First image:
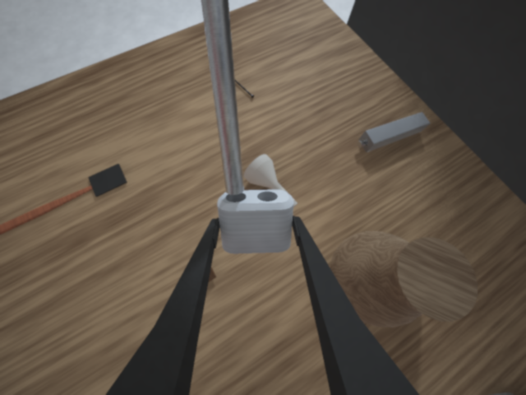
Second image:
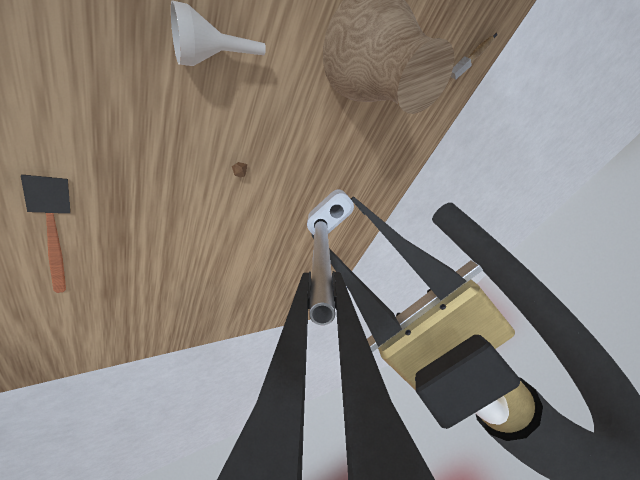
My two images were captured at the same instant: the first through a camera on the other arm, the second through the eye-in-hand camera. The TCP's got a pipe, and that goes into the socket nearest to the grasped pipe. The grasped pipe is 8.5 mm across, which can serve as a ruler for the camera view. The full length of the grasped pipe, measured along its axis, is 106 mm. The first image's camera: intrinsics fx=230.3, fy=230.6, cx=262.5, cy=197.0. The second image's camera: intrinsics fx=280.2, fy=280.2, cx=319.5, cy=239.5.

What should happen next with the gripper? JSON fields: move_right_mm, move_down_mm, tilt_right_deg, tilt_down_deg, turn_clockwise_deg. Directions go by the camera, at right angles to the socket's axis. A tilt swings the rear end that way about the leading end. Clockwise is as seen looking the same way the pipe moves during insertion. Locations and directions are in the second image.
{"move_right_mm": -0.1, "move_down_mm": -0.4, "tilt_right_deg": 0, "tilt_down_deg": -2, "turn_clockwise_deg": 0}
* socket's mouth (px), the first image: (236, 196)
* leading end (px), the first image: (234, 190)
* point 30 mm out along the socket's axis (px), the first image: (231, 133)
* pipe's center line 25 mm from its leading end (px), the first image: (229, 136)
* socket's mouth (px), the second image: (320, 225)
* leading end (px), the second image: (320, 227)
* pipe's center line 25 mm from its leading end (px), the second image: (321, 238)
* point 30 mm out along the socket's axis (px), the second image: (321, 237)
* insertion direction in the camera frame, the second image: [-0.01, -0.28, 0.96]
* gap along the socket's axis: 3.8 mm
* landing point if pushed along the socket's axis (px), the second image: (320, 226)
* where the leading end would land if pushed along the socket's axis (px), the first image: (235, 197)
